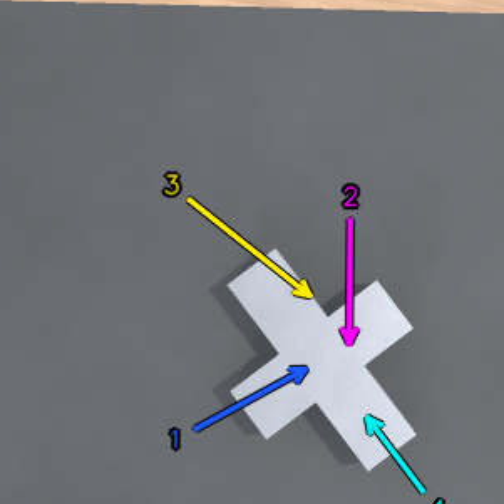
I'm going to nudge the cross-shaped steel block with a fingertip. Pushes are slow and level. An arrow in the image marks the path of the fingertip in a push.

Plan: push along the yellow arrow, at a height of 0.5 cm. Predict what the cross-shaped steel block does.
It slides, and turns clockwise by about 20° (seen from above).
